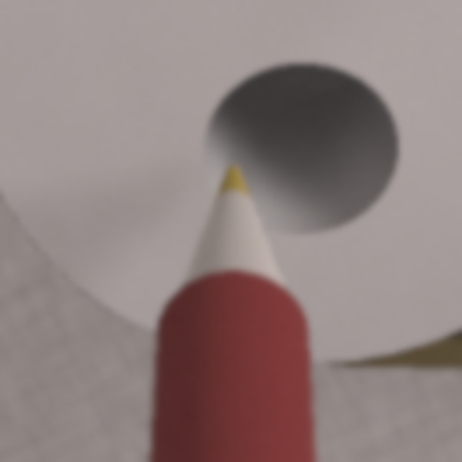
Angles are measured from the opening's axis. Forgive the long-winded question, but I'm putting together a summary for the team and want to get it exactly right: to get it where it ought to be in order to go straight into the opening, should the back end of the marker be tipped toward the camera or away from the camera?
Away
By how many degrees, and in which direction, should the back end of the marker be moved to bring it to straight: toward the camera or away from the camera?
2.3°, away from the camera
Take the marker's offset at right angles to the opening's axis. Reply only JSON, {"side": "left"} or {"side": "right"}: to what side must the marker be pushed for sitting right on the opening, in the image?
{"side": "right"}
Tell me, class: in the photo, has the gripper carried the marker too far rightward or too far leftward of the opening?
It has carried it too far leftward.
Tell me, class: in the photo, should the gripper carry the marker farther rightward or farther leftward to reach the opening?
It should carry it farther rightward.
